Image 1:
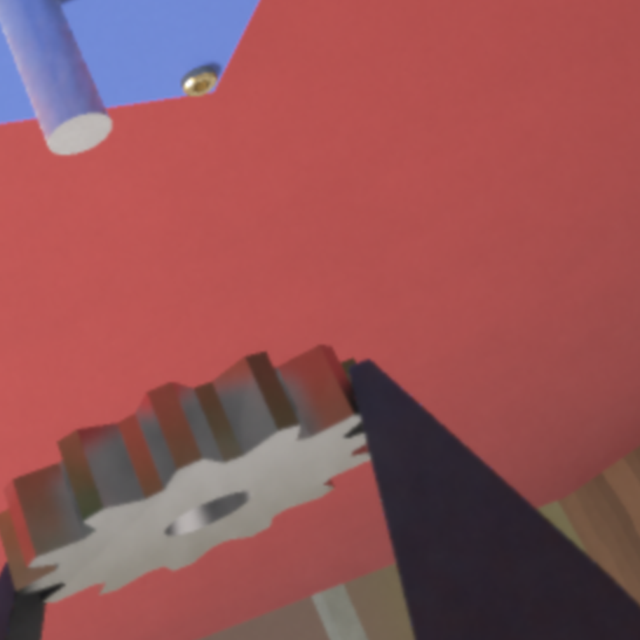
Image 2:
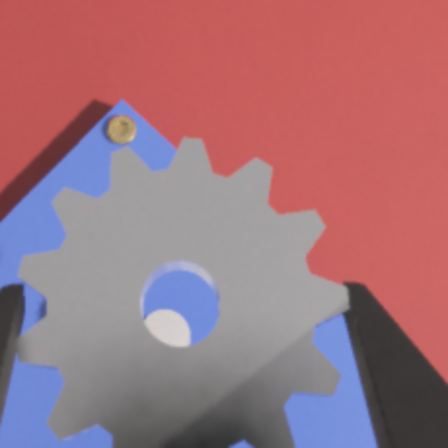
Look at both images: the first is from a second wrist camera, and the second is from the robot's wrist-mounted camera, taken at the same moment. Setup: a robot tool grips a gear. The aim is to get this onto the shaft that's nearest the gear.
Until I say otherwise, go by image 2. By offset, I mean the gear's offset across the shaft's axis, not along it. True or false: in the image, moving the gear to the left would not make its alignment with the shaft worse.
True
